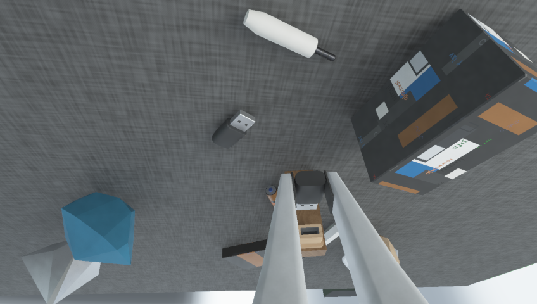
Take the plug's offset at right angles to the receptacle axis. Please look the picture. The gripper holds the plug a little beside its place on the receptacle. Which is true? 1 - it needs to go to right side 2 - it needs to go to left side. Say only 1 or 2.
1
